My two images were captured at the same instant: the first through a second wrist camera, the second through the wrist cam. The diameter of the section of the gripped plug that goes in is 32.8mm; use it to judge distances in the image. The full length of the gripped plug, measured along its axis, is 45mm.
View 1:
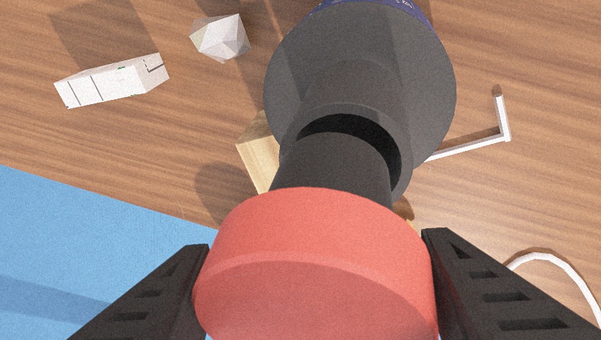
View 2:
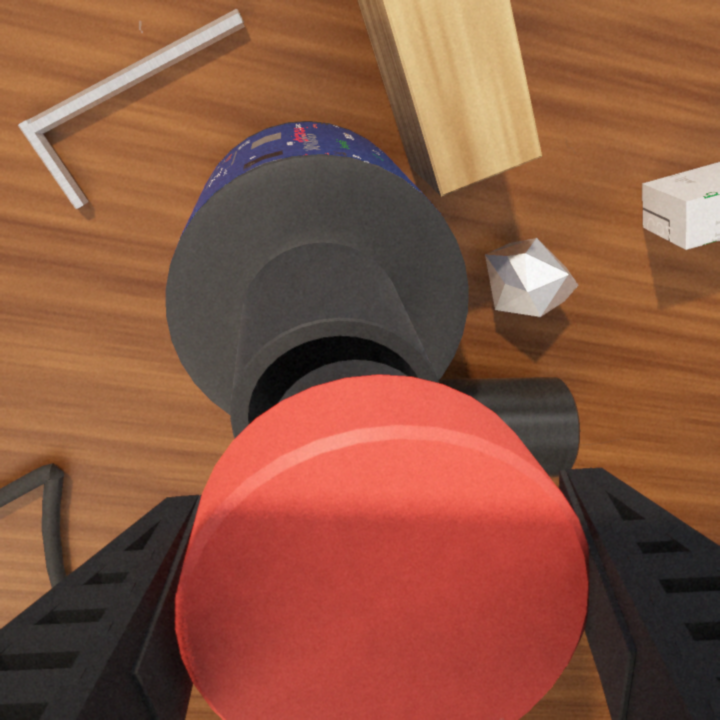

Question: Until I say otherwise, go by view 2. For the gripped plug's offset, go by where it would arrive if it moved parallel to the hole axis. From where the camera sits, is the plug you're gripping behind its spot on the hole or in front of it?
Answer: Behind
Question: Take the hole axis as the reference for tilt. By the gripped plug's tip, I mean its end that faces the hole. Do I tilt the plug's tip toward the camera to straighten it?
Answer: Yes.
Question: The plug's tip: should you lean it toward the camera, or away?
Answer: toward
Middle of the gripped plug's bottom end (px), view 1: (333, 177)
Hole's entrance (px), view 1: (343, 166)
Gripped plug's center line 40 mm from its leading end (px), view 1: (312, 309)
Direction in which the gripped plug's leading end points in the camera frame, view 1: [0.17, -0.63, 0.76]
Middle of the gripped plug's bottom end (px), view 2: (353, 441)
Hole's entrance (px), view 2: (337, 416)
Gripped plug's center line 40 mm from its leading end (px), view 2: (384, 591)
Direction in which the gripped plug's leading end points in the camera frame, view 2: [-0.10, -0.33, 0.94]
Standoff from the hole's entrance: 7.7 mm
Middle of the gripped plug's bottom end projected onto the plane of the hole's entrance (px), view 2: (349, 417)
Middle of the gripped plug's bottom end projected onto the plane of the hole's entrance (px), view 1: (336, 163)
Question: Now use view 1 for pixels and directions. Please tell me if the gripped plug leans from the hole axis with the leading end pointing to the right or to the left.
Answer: Left
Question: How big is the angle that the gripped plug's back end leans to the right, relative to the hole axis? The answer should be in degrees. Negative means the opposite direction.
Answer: +2
